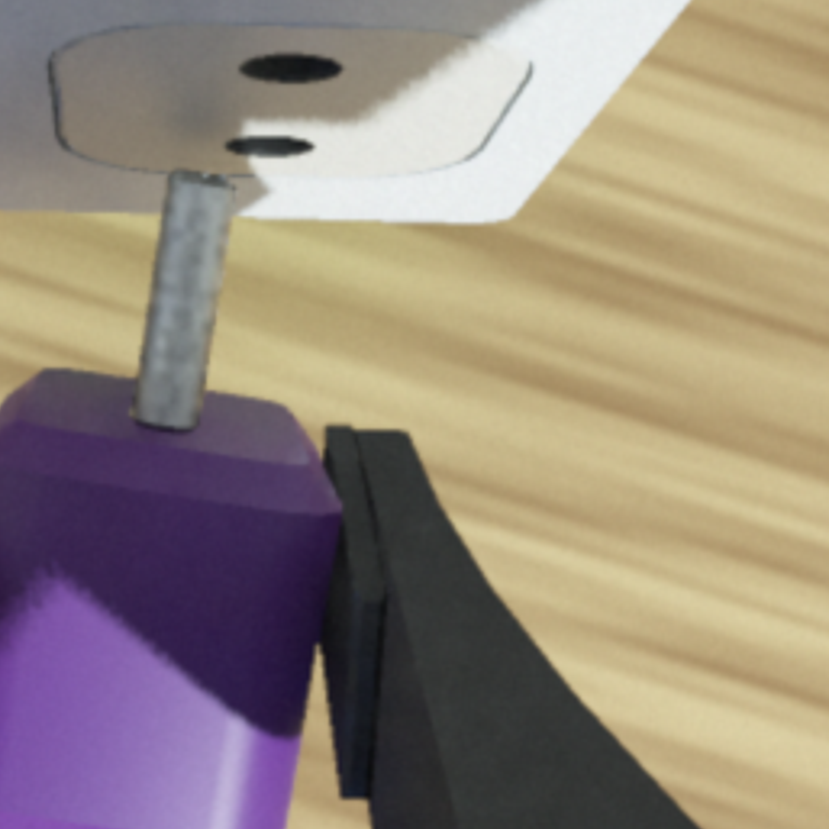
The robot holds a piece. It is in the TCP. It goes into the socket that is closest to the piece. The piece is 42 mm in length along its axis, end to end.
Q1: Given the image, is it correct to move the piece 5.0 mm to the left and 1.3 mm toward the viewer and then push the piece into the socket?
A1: No. That move goes the wrong way. Tilt the piece's back end 8.2 degrees to the right and 14.1 degrees toward the viewer, pivoting on its tip. Shift the piece 5.0 mm to the right and 1.3 mm toward the viewer. Then push it straight in.
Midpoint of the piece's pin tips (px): (201, 174)
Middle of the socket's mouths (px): (279, 110)
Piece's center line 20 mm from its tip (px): (155, 470)
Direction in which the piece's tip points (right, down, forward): [0.16, -0.97, -0.20]
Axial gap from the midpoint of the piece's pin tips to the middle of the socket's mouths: 4.0 mm
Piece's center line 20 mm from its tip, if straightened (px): (196, 475)
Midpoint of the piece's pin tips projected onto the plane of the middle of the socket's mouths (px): (203, 114)
